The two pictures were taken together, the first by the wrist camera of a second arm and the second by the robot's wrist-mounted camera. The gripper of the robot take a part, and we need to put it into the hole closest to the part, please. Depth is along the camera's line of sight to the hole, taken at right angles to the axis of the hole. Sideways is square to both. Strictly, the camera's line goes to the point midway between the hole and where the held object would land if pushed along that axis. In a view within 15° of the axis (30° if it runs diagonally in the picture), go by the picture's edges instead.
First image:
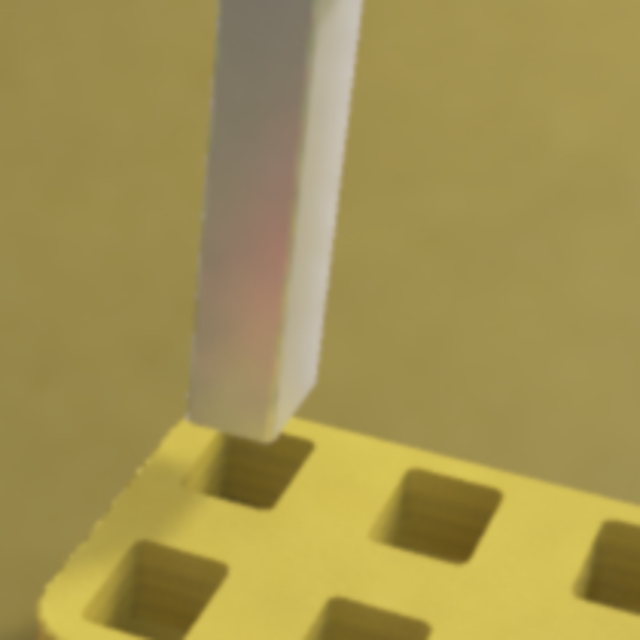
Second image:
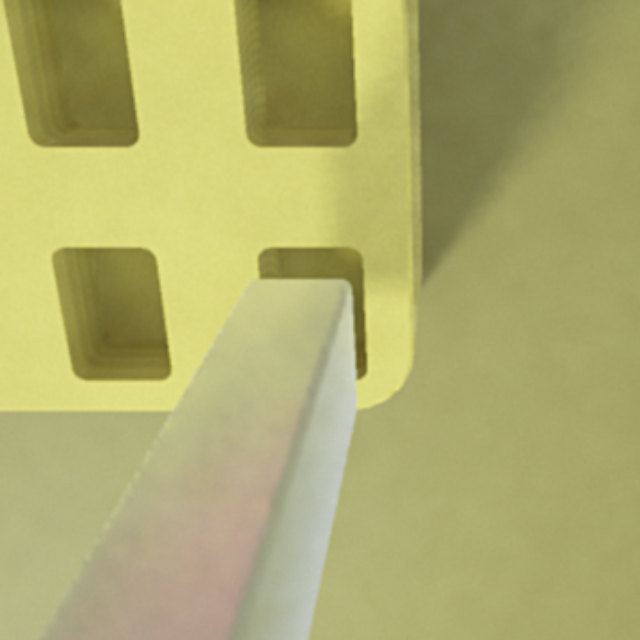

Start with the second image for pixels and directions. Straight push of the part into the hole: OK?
Not yet. Shift the part 0.6 mm away from the viewer. Then guide it straight in.
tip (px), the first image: (251, 403)
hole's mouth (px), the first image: (248, 464)
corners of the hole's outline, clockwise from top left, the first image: (228, 418), (319, 441), (270, 513), (175, 487)
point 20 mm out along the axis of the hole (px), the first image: (259, 353)
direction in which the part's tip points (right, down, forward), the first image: [0.03, 0.79, 0.61]
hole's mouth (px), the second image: (314, 316)
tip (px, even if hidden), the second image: (304, 346)
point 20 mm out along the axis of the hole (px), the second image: (291, 378)
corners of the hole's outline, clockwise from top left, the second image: (256, 247), (362, 247), (368, 381), (268, 381)
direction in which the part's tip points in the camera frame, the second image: [0.00, -0.39, 0.92]
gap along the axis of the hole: 11.4 mm
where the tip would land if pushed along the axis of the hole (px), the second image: (316, 313)
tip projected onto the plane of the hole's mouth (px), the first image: (245, 465)

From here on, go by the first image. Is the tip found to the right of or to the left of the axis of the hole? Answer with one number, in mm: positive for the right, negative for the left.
-0.5
